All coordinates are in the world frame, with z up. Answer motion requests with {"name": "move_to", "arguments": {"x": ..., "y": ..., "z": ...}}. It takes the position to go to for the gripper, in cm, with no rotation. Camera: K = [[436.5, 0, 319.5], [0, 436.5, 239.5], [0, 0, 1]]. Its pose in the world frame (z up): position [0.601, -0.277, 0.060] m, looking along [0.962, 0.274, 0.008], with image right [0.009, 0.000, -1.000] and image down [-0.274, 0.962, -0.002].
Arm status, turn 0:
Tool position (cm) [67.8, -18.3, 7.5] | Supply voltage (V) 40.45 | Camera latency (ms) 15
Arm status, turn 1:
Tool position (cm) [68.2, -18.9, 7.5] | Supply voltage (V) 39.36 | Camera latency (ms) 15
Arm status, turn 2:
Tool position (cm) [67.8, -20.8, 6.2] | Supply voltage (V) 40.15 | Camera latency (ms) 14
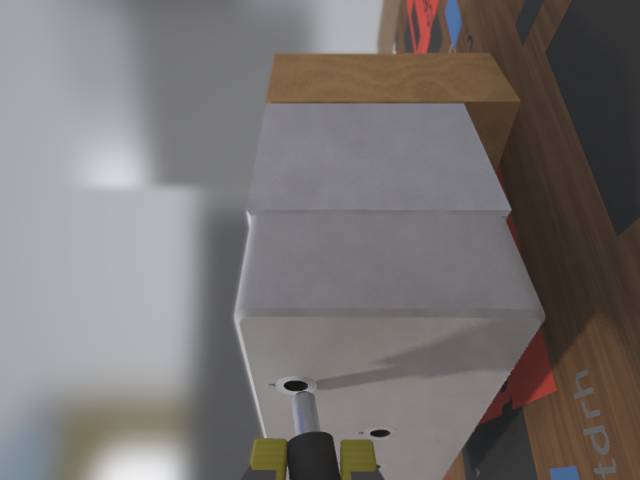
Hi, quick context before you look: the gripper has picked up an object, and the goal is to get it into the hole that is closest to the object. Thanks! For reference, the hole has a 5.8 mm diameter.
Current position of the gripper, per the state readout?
[67.8, -20.8, 6.2]

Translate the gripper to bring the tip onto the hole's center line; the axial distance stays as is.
{"name": "move_to", "arguments": {"x": 67.7, "y": -20.9, "z": 6.4}}

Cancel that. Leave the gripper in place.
{"name": "move_to", "arguments": {"x": 67.8, "y": -20.8, "z": 6.2}}

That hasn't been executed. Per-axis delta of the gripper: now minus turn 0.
[0.0, -2.5, -1.3]
